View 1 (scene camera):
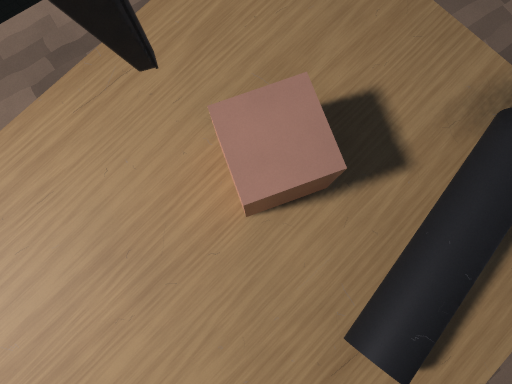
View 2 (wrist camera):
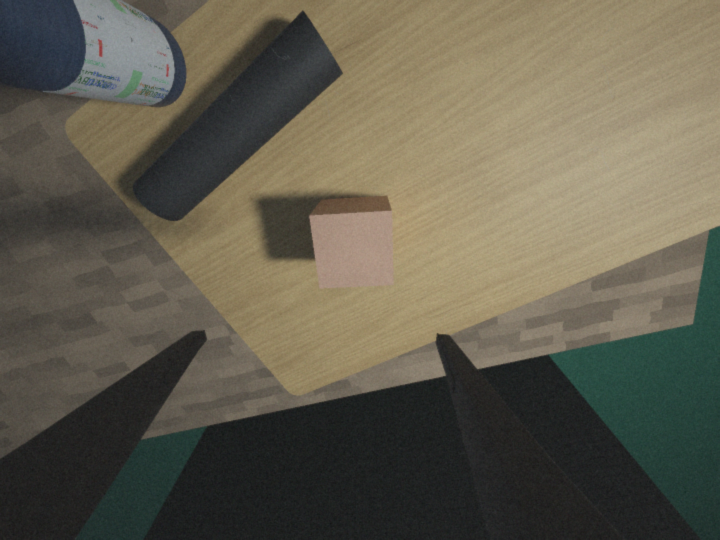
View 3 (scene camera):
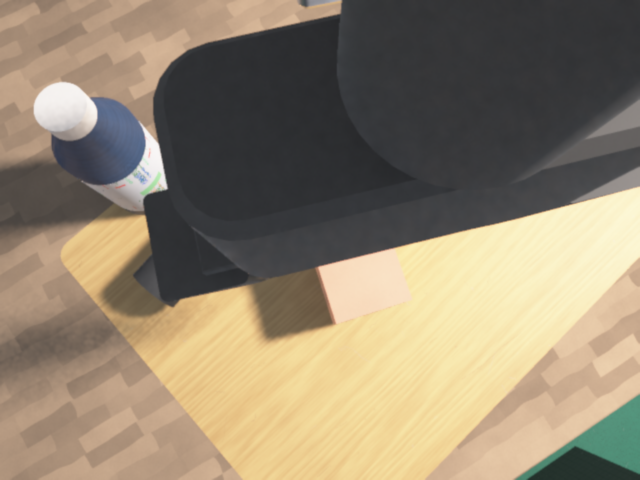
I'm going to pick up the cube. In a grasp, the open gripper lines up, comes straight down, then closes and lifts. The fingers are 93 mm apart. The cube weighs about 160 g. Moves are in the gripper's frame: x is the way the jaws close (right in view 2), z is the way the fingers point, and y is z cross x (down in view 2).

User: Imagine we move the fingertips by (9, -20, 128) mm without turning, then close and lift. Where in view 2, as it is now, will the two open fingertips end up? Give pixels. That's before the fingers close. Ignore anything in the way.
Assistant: (294, 213) and (414, 213)

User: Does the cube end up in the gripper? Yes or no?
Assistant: Yes

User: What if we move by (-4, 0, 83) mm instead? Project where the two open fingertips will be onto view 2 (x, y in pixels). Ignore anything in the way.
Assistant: (263, 258) and (403, 259)

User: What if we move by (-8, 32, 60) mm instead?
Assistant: (252, 317) and (398, 319)

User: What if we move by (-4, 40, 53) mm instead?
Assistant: (256, 334) and (405, 336)

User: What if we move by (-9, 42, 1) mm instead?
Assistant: (208, 407) and (406, 411)

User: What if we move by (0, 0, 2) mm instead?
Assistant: (208, 331) and (434, 334)

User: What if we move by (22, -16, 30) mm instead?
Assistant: (275, 268) and (472, 269)
